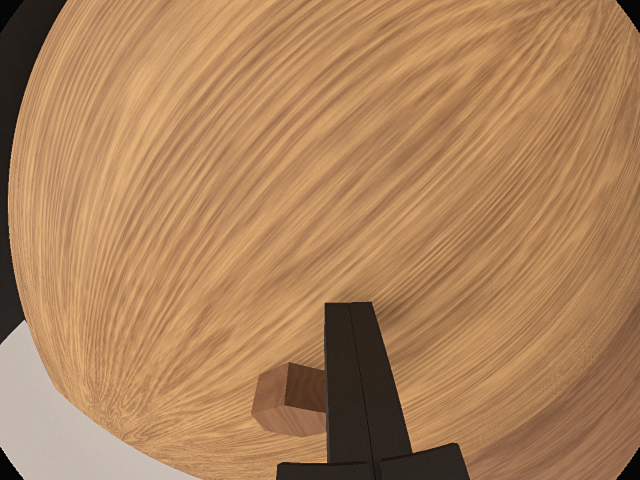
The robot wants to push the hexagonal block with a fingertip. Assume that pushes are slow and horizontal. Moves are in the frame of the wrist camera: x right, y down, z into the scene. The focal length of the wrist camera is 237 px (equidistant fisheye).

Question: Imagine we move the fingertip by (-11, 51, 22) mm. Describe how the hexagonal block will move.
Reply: It slides, and turns clockwise by about 30° (seen from above).

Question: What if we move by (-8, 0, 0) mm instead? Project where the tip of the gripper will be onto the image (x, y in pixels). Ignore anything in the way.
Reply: (327, 321)
